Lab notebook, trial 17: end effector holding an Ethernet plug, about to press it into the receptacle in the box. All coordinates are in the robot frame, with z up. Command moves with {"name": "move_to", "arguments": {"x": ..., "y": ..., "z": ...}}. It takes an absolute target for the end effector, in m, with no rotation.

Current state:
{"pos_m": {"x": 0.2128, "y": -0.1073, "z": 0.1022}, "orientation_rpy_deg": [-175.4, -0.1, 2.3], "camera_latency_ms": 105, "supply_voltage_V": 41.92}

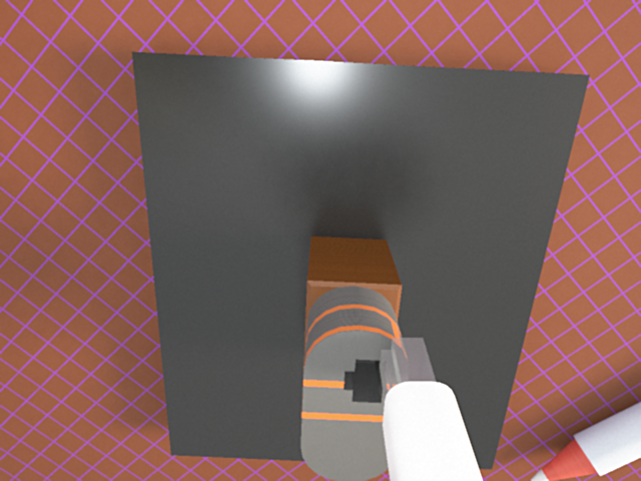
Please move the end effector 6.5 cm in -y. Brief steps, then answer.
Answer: Now at {"x": 0.2128, "y": -0.1073, "z": 0.1022}
Move by {"x": 0.0000, "y": -0.0650, "z": 0.0000}
x: 0.2128 + 0.0000 = 0.2128
y: -0.1073 - 0.0650 = -0.1723
z: 0.1022 + 0.0000 = 0.1022
So: {"name": "move_to", "arguments": {"x": 0.2128, "y": -0.1723, "z": 0.1022}}

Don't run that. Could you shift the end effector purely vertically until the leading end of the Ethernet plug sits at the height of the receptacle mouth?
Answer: {"name": "move_to", "arguments": {"x": 0.2128, "y": -0.1073, "z": 0.1016}}
